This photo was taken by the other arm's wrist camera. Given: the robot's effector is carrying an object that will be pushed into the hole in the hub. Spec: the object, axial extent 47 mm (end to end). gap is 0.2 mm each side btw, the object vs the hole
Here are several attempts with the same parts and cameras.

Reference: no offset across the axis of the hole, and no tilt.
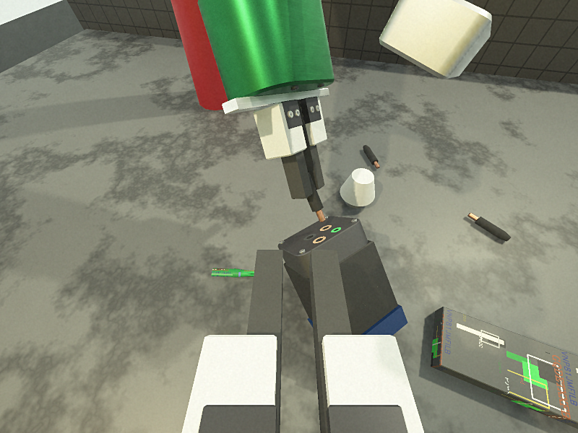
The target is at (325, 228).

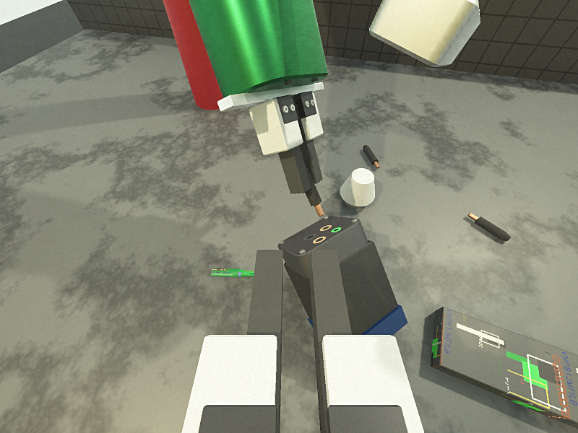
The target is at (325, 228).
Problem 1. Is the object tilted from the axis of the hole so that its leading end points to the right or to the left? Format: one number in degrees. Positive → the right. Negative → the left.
1

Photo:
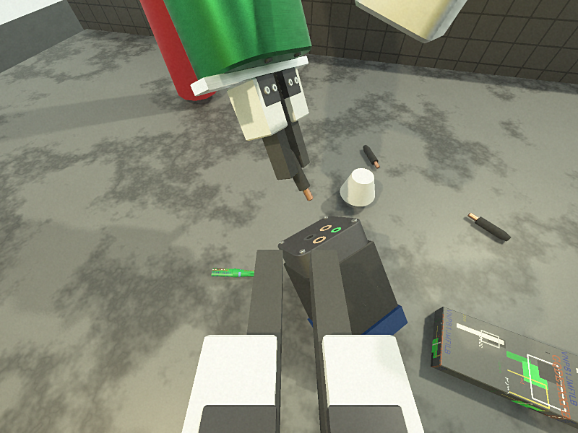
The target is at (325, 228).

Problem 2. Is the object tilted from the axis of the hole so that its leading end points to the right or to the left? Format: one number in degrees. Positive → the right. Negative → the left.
4

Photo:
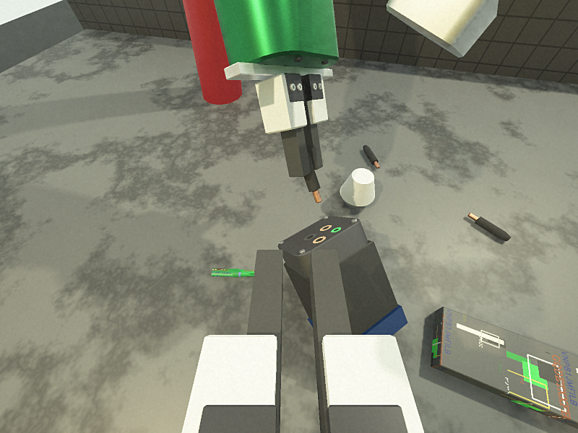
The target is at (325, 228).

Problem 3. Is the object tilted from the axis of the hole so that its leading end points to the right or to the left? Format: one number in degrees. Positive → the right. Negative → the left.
-3

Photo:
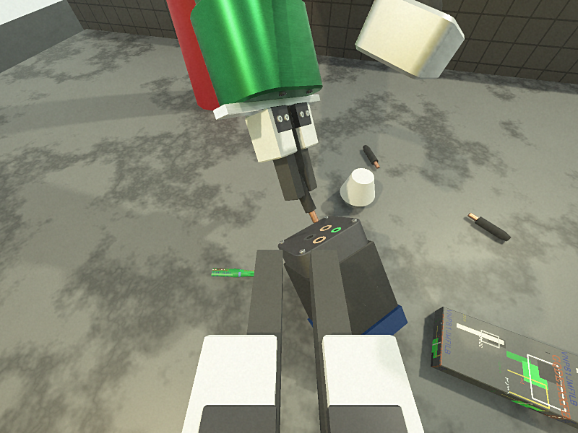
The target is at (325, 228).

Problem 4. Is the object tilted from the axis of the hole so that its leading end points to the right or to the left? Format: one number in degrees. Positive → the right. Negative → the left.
1

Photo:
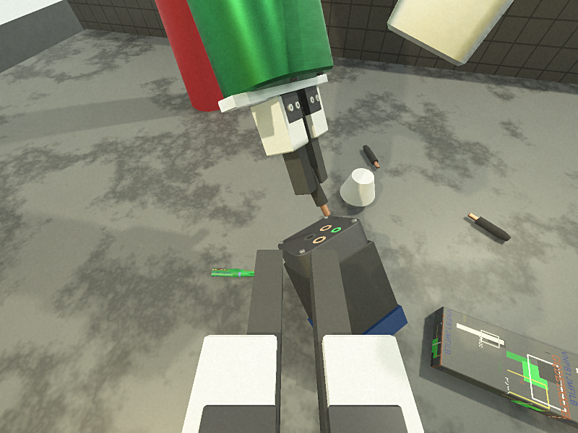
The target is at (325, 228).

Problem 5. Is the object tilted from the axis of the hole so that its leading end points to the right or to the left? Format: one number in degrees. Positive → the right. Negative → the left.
3

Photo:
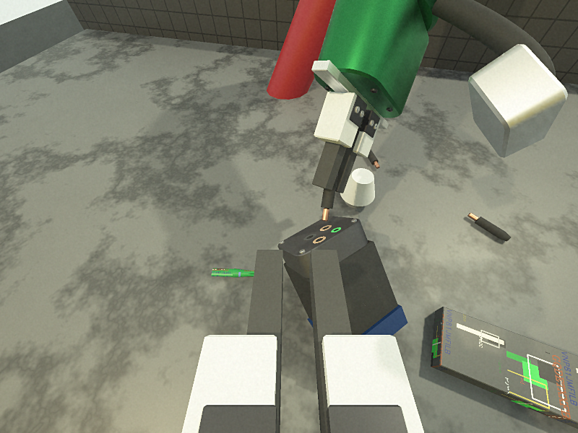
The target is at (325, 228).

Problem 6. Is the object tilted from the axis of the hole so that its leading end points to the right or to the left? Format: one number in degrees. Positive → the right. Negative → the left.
-32

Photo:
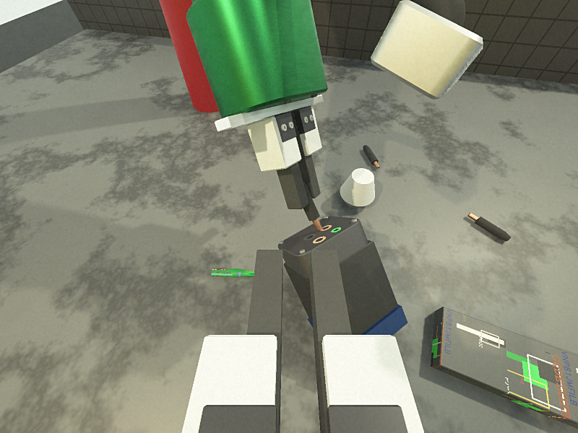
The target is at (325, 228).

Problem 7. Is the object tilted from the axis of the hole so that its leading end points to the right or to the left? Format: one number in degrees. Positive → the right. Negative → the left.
1
